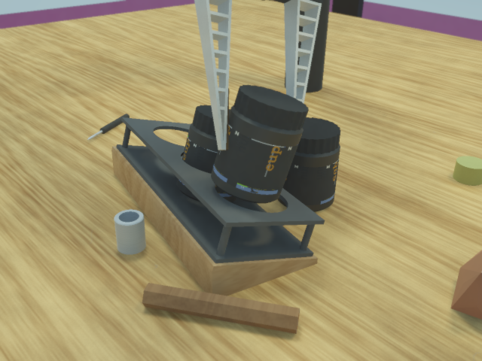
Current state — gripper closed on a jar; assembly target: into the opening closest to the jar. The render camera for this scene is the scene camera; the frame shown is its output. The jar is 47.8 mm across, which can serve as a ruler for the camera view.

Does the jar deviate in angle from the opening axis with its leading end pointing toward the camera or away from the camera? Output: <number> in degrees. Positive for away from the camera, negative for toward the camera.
3
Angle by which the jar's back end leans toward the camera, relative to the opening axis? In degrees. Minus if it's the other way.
3
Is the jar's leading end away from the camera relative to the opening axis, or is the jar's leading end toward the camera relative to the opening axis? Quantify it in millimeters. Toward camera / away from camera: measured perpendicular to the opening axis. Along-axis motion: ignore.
4.5 mm toward
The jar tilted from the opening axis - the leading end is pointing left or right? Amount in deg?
2 degrees left
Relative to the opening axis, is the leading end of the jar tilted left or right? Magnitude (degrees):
2 degrees left
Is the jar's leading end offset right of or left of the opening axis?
left
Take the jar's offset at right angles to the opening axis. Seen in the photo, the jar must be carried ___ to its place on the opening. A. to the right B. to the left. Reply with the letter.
A
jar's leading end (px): (244, 186)
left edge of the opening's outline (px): (215, 184)
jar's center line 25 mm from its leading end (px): (255, 153)
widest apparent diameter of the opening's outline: 76 px
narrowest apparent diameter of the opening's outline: 27 px
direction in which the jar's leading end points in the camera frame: [-0.28, 0.88, 0.38]
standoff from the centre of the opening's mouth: 6.0 mm
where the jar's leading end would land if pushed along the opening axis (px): (242, 194)
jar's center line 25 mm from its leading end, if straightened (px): (254, 152)
